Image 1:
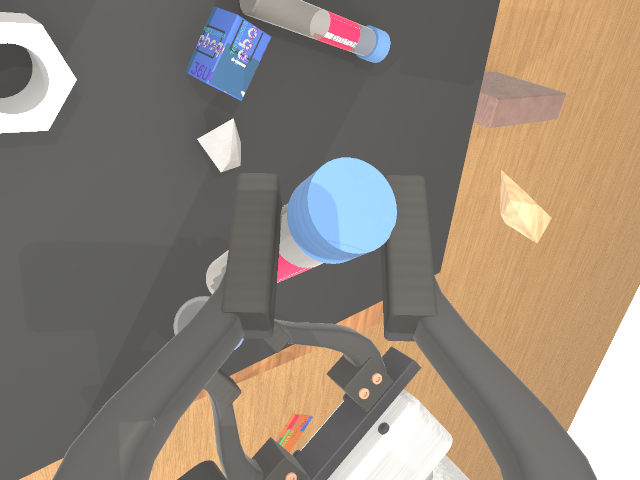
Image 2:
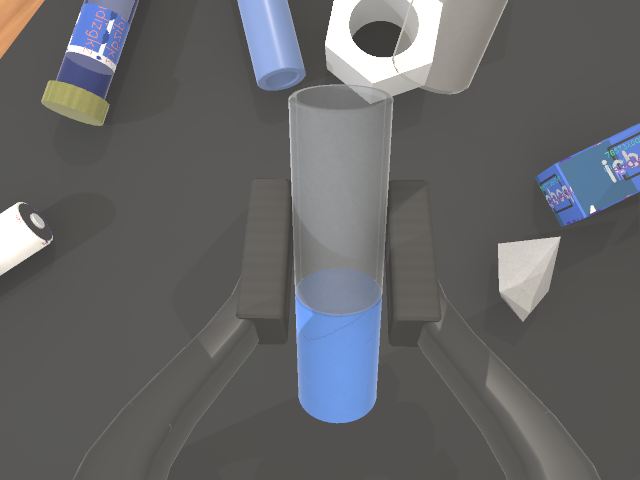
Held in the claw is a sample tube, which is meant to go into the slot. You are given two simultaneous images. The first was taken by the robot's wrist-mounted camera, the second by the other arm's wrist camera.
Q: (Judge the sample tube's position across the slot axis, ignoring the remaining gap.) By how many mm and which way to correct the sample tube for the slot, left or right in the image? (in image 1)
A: 7.8 mm left

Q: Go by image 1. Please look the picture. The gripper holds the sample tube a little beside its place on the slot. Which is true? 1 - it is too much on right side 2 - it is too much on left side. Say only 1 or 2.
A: 1

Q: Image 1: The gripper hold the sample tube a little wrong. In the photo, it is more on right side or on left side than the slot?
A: Right side

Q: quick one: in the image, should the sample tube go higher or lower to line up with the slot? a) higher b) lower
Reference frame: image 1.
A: b

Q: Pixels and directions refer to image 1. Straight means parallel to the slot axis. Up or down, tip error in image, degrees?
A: Down 2°

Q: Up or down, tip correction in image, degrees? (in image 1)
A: Up 2°

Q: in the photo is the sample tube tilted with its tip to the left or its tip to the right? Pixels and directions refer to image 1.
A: left

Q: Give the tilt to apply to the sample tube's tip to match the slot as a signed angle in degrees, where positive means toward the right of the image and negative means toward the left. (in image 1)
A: +19°
